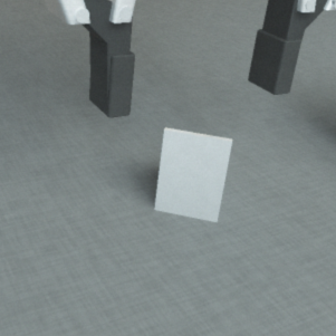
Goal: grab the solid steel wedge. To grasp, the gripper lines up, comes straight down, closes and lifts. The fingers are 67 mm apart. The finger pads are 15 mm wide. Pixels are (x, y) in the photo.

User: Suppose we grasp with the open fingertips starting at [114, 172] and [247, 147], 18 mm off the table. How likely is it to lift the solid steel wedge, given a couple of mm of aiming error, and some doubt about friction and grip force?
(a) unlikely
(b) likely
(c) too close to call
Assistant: c
